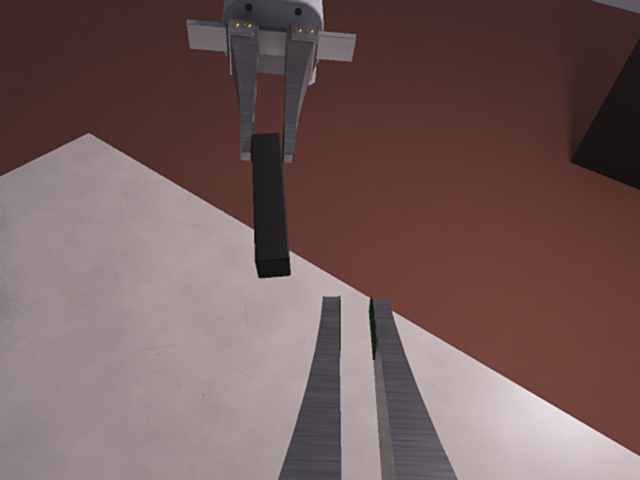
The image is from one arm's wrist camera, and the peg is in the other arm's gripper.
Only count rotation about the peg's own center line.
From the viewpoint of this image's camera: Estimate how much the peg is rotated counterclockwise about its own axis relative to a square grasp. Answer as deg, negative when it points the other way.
+6

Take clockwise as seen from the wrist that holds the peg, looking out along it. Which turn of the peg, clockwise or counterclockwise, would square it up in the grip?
Counterclockwise

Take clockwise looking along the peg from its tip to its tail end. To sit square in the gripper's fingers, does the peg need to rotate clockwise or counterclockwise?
Clockwise

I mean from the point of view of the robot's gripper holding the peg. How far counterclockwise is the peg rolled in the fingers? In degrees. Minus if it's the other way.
-6

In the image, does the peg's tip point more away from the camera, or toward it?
Toward
